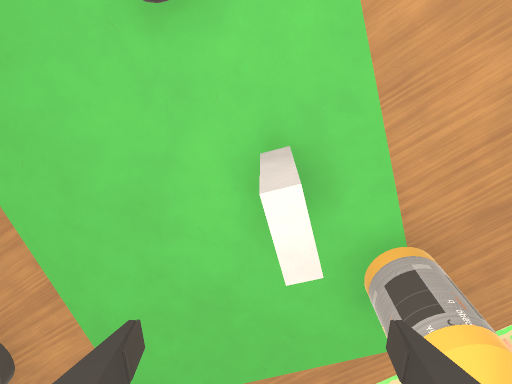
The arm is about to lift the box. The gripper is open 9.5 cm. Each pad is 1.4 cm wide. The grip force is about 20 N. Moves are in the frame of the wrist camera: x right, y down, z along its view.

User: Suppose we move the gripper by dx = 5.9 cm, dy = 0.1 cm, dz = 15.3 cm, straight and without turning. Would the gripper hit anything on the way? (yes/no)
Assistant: yes
